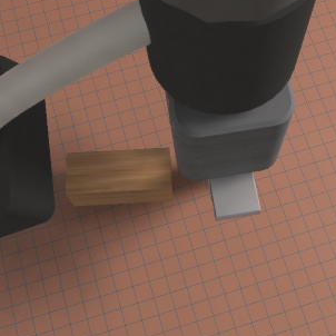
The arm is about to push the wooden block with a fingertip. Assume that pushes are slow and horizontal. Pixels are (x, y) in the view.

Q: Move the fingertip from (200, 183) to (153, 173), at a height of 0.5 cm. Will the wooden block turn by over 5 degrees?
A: Yes
